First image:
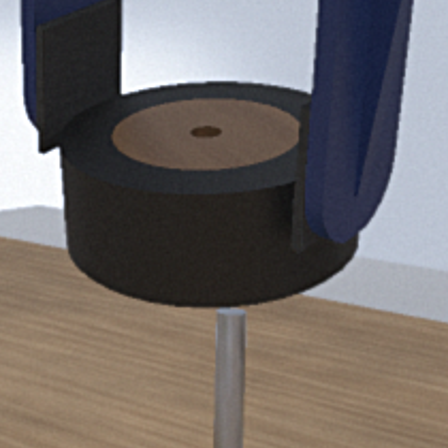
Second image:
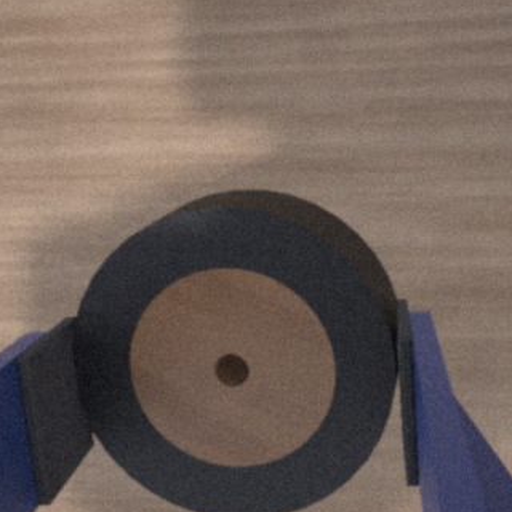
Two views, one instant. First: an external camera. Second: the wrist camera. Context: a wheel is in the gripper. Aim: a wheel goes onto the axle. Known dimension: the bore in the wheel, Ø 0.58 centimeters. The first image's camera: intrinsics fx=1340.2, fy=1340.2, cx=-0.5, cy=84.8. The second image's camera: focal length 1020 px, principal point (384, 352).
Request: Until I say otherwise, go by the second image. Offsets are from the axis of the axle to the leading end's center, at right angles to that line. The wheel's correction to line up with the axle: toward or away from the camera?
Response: Toward
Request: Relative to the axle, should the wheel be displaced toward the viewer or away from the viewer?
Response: Toward the viewer
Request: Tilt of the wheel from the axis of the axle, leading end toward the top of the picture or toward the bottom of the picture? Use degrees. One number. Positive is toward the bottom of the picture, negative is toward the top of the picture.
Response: -16
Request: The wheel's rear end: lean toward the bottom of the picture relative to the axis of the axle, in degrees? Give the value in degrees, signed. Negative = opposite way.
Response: 16
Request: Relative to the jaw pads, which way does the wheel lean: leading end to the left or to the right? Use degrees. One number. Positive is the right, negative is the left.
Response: 5
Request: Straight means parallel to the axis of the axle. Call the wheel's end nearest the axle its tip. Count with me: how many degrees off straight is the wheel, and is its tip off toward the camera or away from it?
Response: 7 degrees, away from the camera.
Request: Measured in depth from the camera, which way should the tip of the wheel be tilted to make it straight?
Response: Toward the camera
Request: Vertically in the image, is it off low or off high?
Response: High
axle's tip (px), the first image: (231, 311)
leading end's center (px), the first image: (210, 238)
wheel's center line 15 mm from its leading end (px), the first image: (207, 166)
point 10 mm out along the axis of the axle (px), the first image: (232, 257)
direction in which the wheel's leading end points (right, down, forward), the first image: [0.09, 0.94, 0.33]
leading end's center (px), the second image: (257, 334)
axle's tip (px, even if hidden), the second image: (315, 353)
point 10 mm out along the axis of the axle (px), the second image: (300, 354)
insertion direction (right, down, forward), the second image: [0.21, -0.02, 0.98]
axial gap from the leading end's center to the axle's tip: 12 mm
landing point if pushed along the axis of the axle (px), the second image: (277, 334)
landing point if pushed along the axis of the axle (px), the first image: (209, 301)
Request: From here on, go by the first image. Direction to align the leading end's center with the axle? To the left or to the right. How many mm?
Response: right, 4 mm
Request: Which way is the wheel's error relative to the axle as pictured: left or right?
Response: Left
